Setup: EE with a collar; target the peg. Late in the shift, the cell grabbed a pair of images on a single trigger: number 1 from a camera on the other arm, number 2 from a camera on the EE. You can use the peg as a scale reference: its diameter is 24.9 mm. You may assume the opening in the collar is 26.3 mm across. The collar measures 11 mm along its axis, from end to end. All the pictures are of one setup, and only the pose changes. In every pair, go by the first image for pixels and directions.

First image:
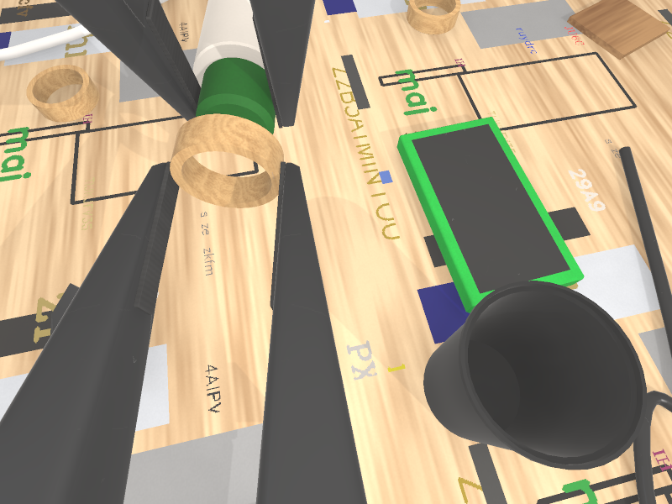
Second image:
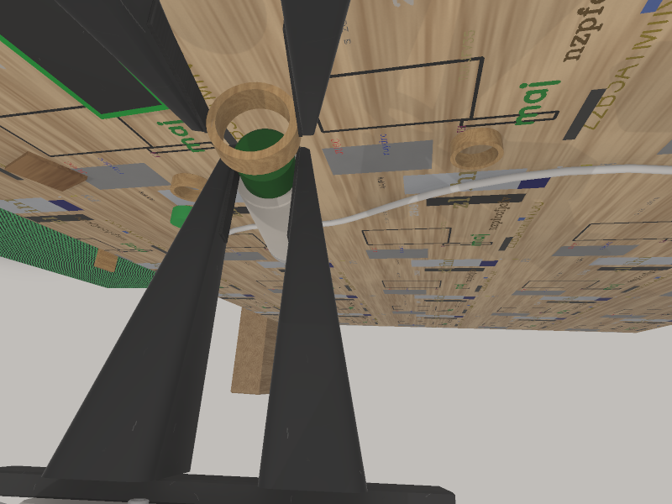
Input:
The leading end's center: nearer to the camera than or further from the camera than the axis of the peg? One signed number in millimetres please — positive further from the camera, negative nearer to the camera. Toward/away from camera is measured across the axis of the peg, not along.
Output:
0
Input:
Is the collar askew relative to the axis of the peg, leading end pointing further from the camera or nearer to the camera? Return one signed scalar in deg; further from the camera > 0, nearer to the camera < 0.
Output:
0
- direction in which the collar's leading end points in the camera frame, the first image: [0.00, -0.91, 0.42]

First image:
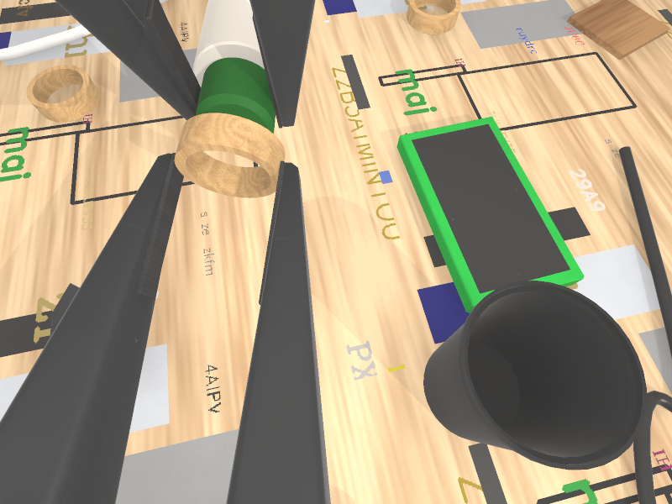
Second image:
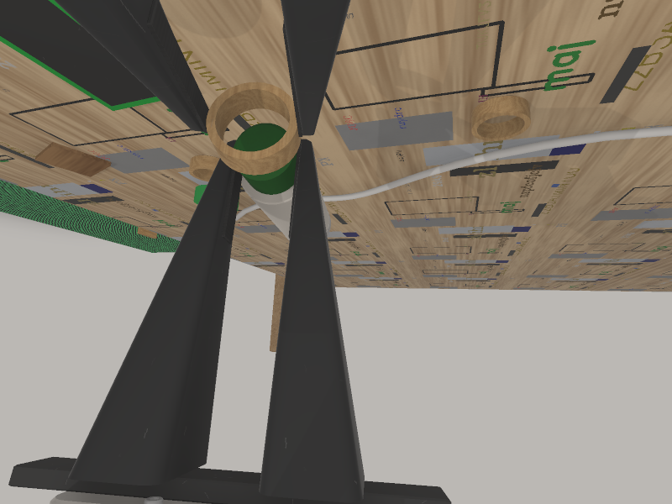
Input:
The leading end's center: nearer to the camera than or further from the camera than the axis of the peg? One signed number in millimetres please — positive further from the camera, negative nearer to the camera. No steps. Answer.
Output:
2
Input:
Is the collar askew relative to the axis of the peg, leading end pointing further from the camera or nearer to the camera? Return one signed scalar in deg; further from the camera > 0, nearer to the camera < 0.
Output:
-8
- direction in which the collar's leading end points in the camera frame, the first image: [0.09, -0.95, 0.31]

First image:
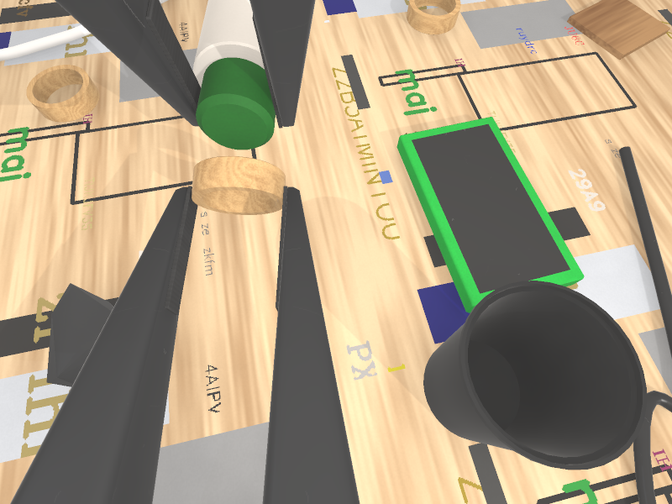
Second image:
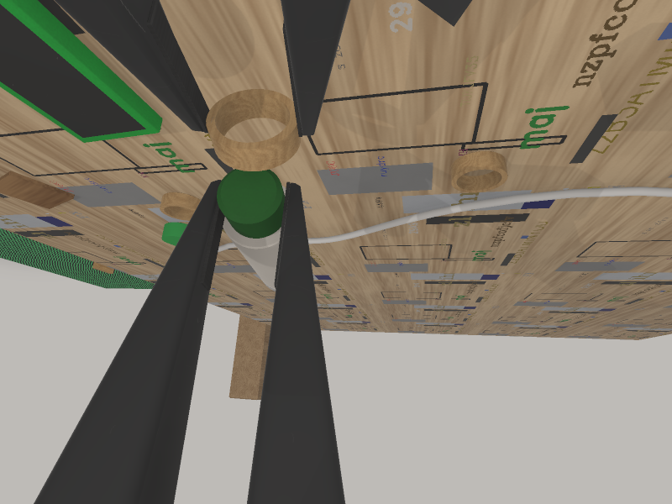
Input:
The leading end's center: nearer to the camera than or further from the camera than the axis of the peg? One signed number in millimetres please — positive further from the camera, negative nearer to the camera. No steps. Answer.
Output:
19
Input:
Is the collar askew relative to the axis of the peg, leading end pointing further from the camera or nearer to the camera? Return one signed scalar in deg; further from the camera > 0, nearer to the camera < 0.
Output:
-14
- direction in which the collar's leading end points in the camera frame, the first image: [-0.01, -0.98, 0.18]
